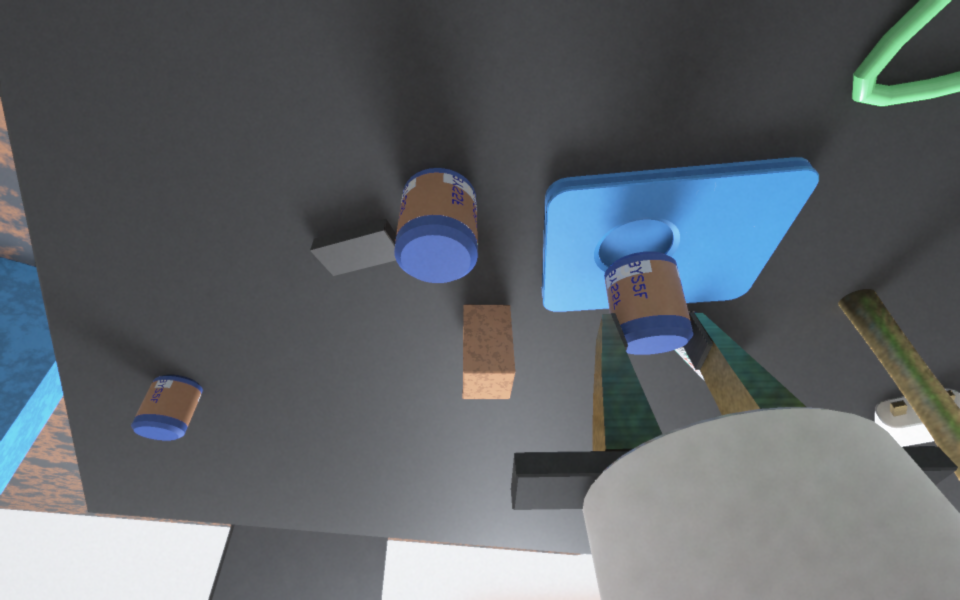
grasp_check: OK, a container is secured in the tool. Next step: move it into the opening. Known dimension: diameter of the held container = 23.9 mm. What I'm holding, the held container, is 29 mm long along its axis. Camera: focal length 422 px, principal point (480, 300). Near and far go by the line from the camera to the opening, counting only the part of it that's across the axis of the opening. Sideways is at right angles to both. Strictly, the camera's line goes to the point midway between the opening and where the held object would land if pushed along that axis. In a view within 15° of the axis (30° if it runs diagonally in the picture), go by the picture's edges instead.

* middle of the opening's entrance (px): (636, 248)
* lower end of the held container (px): (638, 265)
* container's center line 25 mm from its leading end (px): (651, 333)
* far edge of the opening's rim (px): (643, 270)
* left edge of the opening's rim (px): (600, 261)
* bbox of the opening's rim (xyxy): [599, 221, 674, 273]
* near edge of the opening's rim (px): (628, 224)
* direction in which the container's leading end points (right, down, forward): [-0.02, -0.91, 0.41]
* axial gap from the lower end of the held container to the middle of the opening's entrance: 7.0 mm
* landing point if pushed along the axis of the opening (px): (633, 251)
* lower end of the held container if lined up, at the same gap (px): (641, 263)
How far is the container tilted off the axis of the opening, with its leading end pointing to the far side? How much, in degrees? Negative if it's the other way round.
-12
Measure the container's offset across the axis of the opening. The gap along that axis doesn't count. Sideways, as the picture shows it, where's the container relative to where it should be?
Too far left
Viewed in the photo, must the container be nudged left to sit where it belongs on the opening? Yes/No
No
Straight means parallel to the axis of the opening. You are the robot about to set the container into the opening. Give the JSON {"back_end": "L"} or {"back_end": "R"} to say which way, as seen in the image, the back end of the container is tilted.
{"back_end": "L"}
